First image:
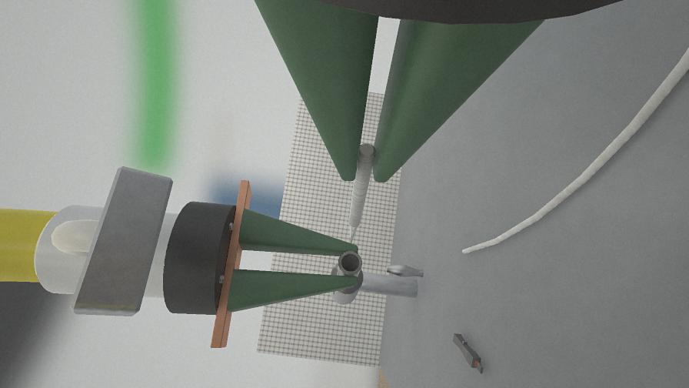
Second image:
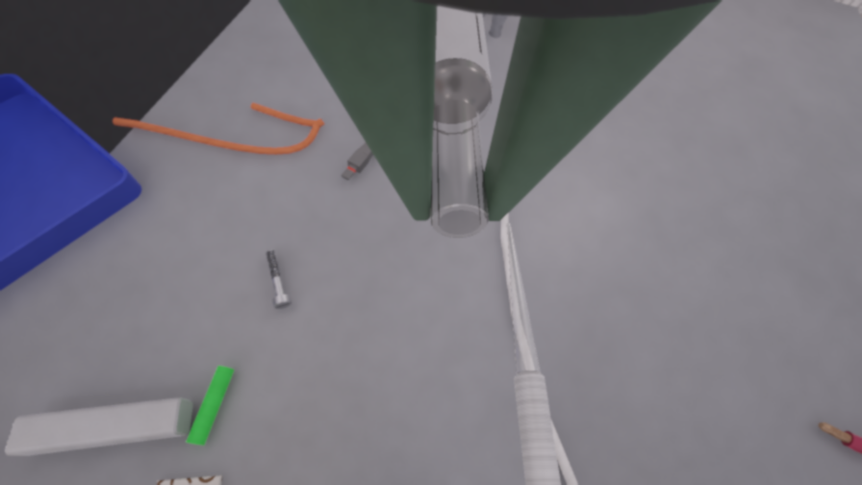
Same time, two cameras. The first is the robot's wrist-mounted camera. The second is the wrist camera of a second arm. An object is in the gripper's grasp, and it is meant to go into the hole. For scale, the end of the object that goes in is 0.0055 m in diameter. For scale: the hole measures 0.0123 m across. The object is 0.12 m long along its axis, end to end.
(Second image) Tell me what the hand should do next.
Shift the object 13.9 mm left and 2.7 mm to the near side. Then guide it straight in.
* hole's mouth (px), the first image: (350, 262)
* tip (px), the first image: (350, 242)
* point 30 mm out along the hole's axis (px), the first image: (352, 251)
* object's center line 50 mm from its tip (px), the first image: (355, 217)
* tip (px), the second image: (508, 224)
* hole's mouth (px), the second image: (459, 222)
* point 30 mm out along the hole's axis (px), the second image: (464, 322)
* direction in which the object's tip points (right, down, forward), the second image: [0.00, -0.84, 0.54]
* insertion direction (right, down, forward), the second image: [0.00, -0.85, 0.53]
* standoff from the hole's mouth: 0.2 mm
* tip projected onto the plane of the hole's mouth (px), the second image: (508, 223)
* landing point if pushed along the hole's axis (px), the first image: (350, 242)
